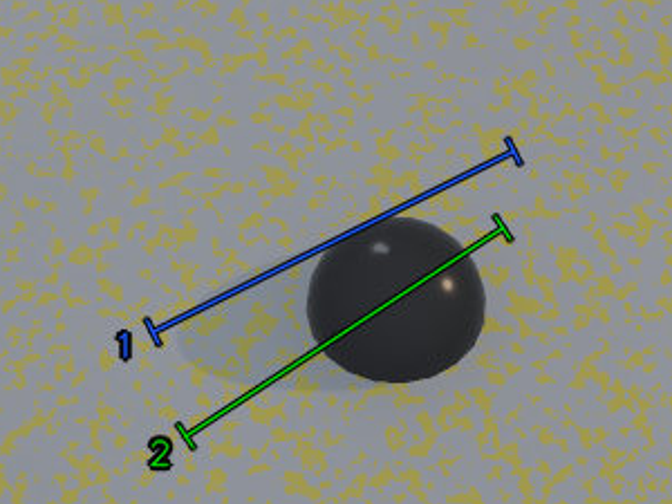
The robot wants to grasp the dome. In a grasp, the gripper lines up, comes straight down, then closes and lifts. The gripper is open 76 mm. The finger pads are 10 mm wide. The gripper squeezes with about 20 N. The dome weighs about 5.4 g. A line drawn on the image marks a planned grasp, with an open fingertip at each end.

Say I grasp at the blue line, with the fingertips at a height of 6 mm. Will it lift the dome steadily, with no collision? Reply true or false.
false
